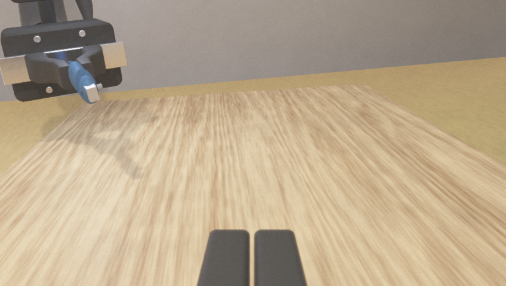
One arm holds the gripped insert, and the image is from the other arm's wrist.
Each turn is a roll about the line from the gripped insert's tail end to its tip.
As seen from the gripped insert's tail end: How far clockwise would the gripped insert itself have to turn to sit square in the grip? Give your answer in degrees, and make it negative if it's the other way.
-7
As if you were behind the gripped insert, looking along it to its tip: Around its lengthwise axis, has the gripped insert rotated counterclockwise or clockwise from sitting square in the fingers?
clockwise
